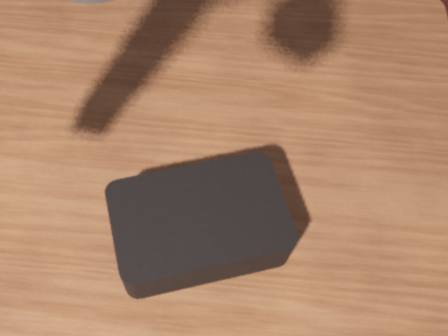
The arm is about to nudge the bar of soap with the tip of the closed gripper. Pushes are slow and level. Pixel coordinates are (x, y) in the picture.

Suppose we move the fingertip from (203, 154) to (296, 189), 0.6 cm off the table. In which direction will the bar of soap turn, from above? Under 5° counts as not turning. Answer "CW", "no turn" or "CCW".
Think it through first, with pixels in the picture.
In the picture, it goes mostly right.
The center of mass is at (198, 223). Projected to the push's height, it's at (198, 229).
The push's line passes above the center of mass.
Pushing right, above the center of mass, turns it clockwise.
Answer: CW
